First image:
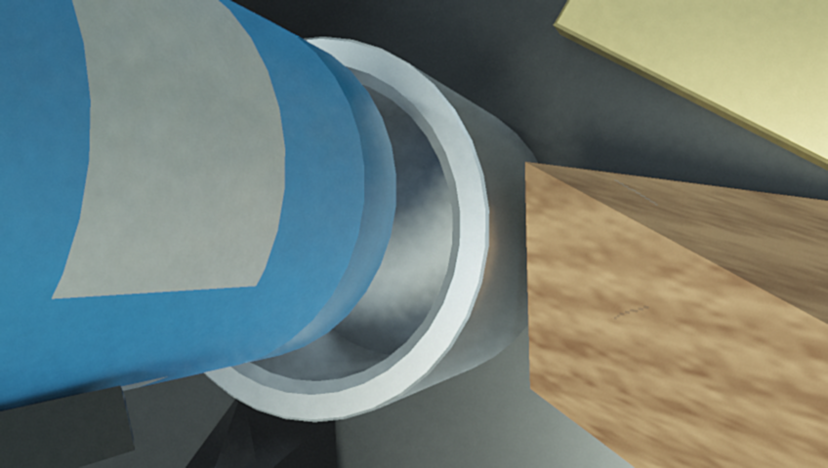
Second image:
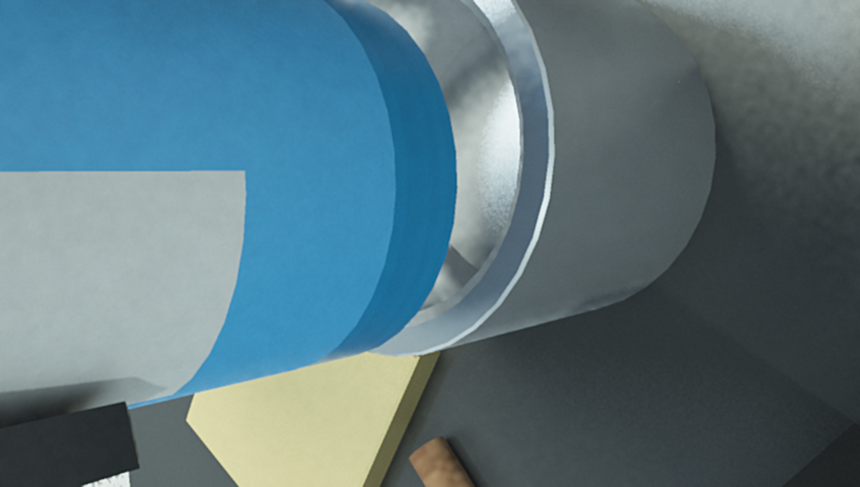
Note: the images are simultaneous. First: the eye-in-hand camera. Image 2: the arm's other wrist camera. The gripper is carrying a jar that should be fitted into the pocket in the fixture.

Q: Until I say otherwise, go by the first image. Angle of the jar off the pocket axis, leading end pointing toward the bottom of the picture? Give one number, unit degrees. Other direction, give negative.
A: -0.2
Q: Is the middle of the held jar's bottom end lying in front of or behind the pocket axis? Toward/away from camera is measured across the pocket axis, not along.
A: Behind
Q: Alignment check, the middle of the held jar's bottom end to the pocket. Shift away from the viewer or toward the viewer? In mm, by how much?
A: Toward, 2.6 mm
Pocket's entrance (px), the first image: (302, 227)
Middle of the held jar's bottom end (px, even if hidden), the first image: (253, 195)
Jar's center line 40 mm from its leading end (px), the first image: (17, 165)
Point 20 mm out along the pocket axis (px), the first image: (224, 221)
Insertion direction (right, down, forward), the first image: [0.37, 0.04, 0.93]
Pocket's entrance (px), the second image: (372, 148)
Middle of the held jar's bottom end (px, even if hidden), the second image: (330, 178)
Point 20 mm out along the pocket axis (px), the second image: (255, 146)
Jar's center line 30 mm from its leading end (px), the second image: (107, 181)
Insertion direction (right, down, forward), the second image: [0.66, -0.07, 0.75]
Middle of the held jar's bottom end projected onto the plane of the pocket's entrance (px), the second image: (385, 177)
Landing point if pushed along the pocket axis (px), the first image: (290, 200)
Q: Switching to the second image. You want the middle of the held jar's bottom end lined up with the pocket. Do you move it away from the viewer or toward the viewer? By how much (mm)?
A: Away, 2.4 mm
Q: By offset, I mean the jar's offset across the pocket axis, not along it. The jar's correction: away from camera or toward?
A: Away from the camera.
